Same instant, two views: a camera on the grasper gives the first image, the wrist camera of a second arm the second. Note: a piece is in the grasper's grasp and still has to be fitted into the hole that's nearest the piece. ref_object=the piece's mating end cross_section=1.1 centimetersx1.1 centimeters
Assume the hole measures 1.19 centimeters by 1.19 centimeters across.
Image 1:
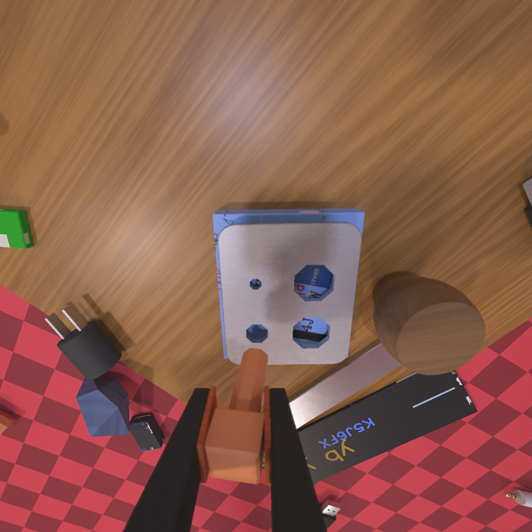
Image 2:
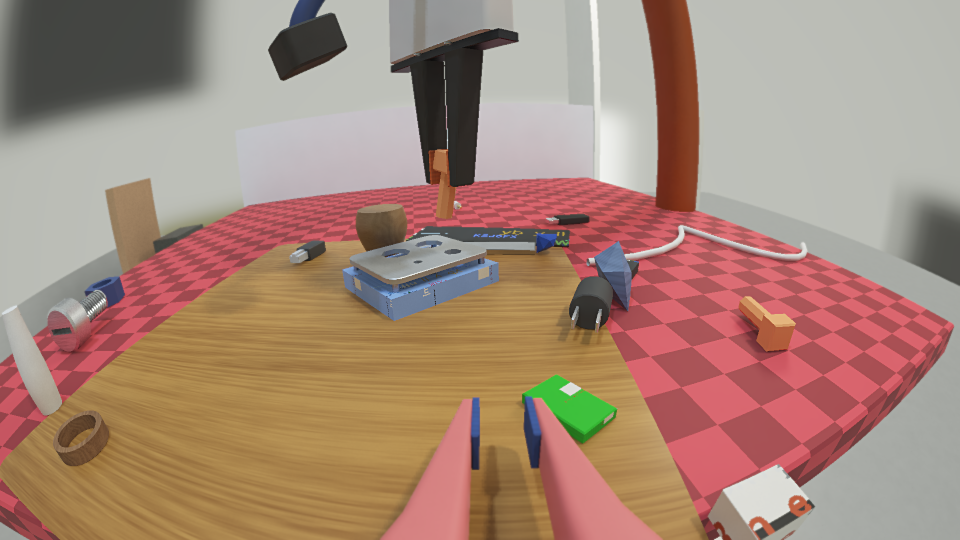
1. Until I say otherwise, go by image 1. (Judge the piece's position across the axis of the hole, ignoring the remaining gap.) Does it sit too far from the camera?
No.
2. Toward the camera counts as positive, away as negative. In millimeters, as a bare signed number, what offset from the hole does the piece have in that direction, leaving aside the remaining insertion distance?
5.7
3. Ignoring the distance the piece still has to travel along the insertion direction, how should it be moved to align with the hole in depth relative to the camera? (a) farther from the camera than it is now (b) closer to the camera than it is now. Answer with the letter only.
a
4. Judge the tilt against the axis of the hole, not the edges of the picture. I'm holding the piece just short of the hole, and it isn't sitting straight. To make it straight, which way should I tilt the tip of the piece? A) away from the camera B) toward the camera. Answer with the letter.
A
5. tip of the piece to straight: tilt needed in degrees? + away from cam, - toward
+7.6°
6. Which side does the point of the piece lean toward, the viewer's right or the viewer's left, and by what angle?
The viewer's right, 7.4°
